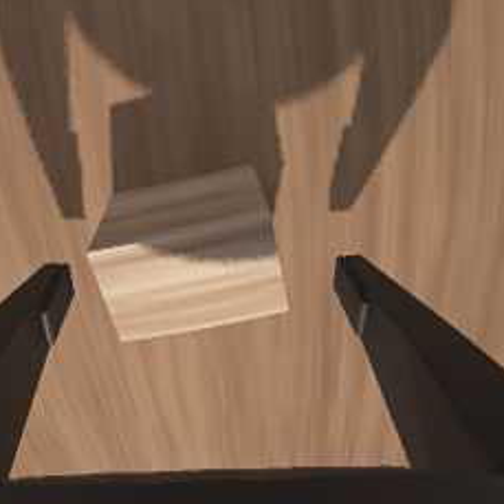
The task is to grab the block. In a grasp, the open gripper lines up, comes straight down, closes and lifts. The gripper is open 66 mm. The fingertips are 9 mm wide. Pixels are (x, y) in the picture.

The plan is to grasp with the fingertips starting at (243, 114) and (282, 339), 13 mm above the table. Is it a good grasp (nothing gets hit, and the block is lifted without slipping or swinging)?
Yes
